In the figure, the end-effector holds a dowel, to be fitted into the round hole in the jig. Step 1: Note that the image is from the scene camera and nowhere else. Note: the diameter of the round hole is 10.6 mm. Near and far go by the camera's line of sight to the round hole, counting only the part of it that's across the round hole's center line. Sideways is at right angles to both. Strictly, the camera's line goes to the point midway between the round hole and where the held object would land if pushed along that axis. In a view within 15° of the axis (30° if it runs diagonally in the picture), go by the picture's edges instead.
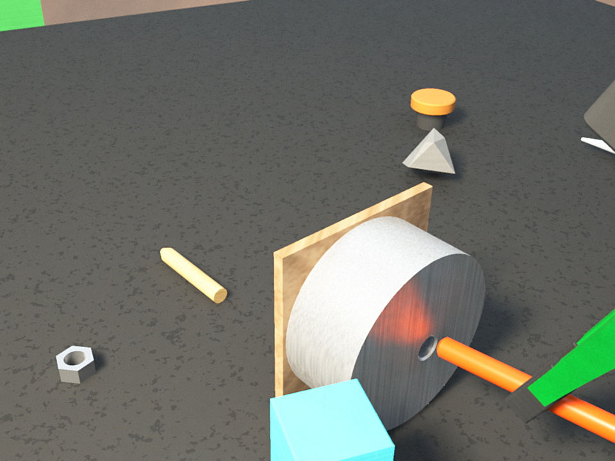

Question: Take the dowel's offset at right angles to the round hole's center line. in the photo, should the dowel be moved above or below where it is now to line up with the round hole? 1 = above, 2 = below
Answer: 2
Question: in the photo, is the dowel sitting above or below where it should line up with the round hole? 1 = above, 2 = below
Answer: 1
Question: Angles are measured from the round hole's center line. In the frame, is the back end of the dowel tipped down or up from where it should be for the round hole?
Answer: up
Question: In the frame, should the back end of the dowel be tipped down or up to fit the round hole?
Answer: down
